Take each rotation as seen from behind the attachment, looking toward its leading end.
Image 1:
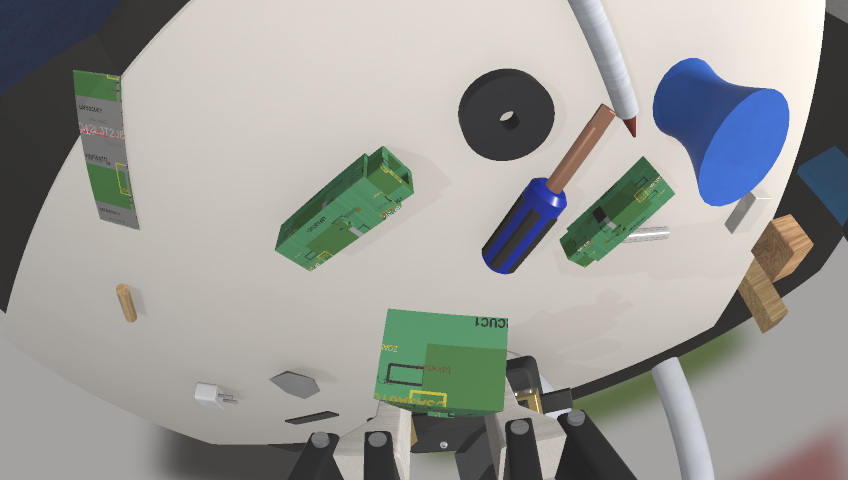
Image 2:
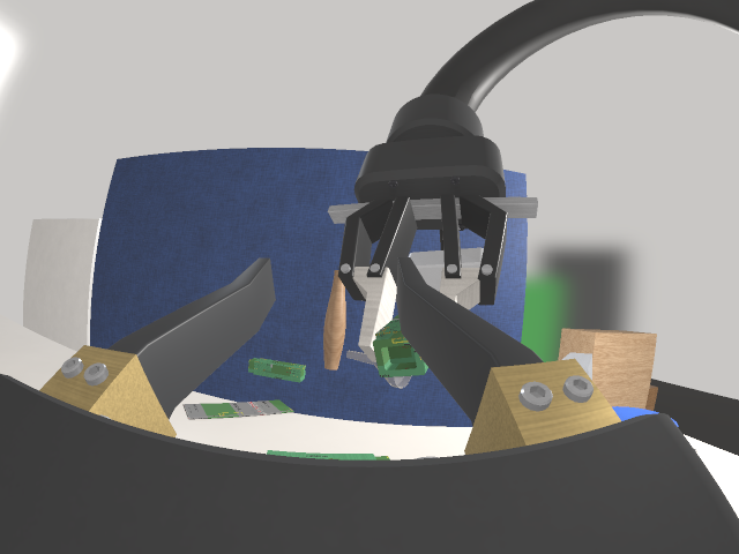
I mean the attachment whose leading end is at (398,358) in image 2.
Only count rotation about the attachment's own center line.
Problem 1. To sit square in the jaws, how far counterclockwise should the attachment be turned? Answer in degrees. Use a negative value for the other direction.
10.5
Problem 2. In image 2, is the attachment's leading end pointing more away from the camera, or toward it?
toward
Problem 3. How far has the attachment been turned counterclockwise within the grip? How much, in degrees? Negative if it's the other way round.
-10.5
